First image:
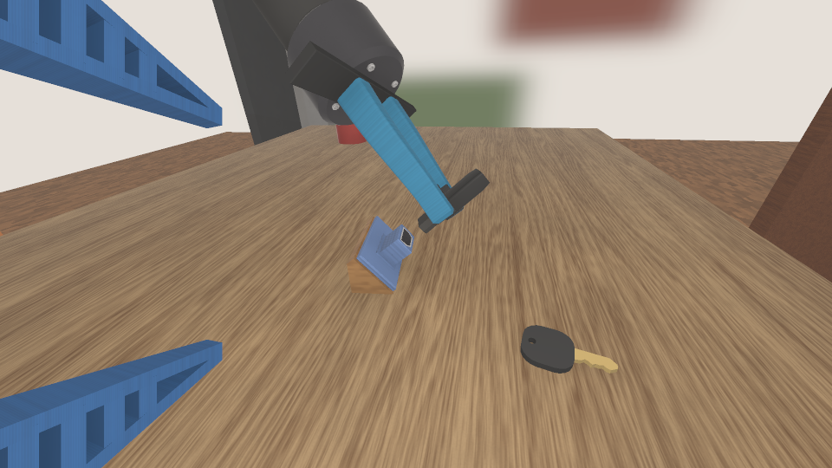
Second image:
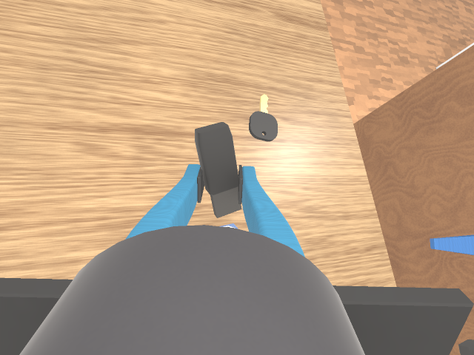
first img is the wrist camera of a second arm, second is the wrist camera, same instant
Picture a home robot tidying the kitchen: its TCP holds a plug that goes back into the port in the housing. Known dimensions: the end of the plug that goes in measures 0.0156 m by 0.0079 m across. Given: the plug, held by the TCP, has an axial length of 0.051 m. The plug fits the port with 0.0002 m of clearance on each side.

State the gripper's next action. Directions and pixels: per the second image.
Swing the plug's rear end 10° to the right and 5° away from the viewer, pivoting on its leading end. Twist it 2° anticlockwise, as seen from its rear end. Shift the plug 2.3 mm to the left. Then push it straight in.
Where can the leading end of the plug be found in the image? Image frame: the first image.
x=421, y=226
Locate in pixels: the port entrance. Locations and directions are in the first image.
x=406, y=237
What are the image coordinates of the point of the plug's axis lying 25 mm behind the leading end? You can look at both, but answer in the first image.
x=450, y=202
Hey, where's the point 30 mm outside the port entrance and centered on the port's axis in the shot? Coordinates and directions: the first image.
x=440, y=213
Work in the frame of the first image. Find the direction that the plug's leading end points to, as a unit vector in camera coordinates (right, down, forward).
[-0.75, 0.63, 0.21]
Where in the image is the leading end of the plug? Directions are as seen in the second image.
x=227, y=210
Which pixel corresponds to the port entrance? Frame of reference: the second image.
x=222, y=232
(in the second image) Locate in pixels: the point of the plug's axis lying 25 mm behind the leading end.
x=220, y=173
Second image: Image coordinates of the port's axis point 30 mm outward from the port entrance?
x=223, y=187
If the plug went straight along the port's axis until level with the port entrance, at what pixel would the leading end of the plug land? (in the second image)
x=226, y=231
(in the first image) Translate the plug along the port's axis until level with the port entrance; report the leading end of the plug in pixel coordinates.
x=405, y=238
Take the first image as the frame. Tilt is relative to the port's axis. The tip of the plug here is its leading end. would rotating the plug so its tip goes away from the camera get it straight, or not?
yes
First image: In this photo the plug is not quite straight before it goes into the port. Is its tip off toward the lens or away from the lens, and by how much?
Toward the lens, 11°
